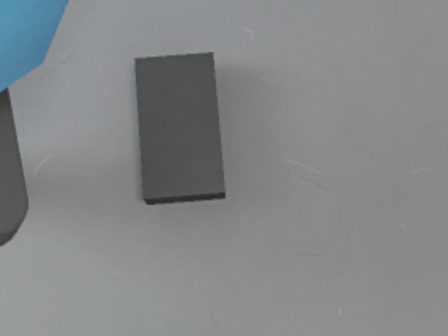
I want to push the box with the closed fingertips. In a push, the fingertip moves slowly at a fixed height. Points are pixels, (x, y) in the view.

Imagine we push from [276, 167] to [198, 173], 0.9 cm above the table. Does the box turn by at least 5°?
Yes.
